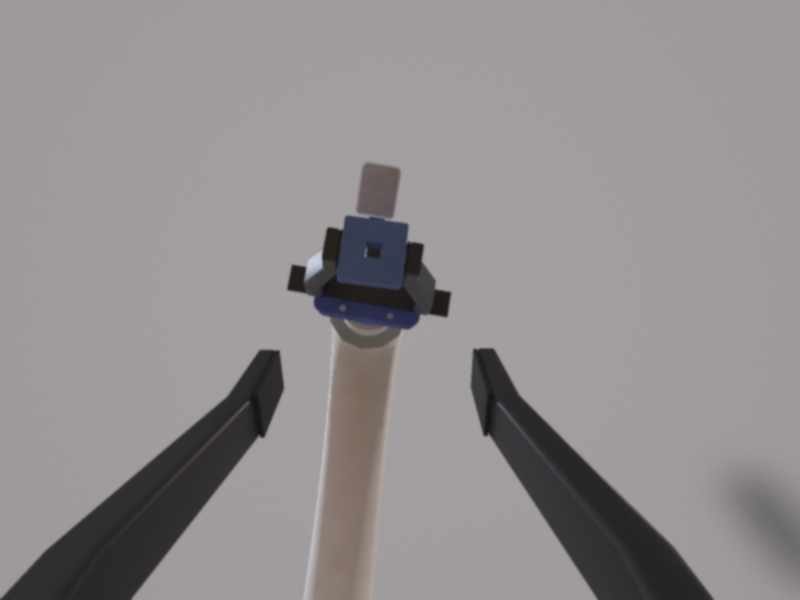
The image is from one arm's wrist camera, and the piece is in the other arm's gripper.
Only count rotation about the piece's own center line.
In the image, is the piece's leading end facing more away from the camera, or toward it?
Toward
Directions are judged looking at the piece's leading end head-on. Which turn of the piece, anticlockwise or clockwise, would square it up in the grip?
Clockwise
